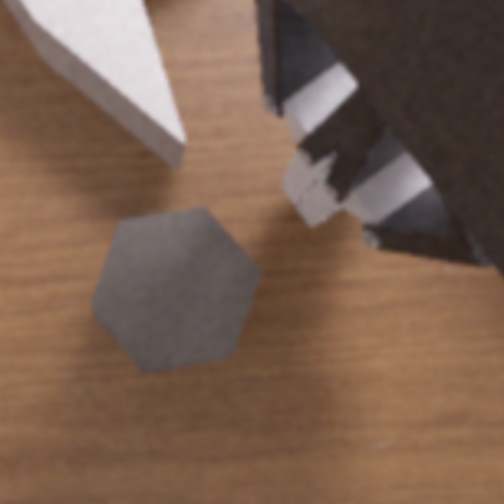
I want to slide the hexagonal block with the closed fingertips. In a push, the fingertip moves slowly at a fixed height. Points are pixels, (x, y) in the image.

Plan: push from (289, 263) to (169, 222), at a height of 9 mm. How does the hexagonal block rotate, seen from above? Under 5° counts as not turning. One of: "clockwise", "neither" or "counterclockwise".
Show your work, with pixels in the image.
In the image, it goes mostly left.
The center of mass is at (173, 293).
The push's line passes above the center of mass.
Pushing left, above the center of mass, turns it counterclockwise.
Answer: counterclockwise
